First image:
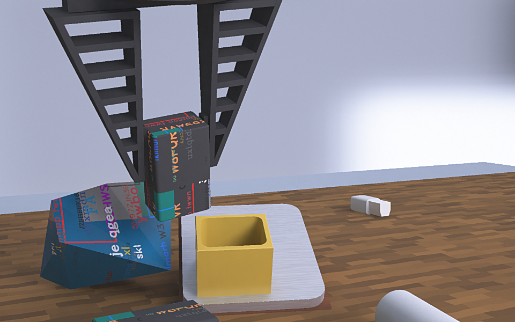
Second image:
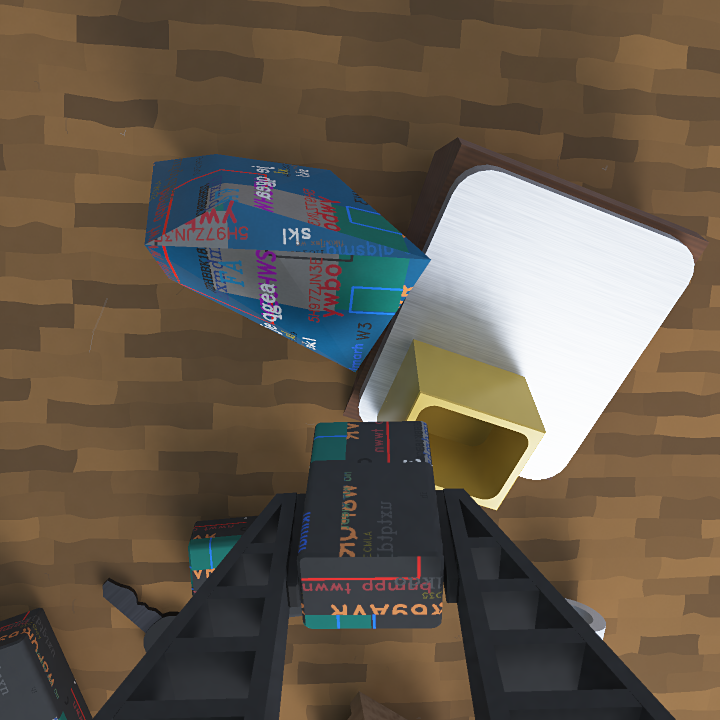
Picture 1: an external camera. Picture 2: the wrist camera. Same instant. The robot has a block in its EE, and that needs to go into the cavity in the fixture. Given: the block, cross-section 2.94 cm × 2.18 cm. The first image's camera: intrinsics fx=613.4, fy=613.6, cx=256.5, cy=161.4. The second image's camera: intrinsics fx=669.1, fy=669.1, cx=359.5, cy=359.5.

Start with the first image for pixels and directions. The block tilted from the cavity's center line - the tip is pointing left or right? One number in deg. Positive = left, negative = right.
-1.1
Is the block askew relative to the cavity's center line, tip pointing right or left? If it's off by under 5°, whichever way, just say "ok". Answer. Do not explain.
ok
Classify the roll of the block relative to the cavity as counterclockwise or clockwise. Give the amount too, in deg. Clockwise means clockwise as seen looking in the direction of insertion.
counterclockwise, 22.2°
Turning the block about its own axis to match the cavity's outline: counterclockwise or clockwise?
clockwise
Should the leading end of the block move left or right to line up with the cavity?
right
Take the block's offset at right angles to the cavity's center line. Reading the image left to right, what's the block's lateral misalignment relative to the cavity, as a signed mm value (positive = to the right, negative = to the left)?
-29.2 mm
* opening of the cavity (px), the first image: (232, 231)
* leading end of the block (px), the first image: (178, 206)
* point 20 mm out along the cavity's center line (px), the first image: (233, 199)
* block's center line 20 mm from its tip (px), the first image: (176, 172)
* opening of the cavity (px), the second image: (460, 454)
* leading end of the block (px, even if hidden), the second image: (371, 454)
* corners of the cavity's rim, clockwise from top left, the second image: (424, 401), (534, 437), (493, 502), (389, 471)
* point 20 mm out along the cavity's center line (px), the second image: (469, 500)
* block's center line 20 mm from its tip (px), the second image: (371, 503)
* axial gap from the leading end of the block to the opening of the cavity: 15.8 mm
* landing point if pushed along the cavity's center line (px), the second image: (371, 420)
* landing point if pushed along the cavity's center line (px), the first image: (178, 230)
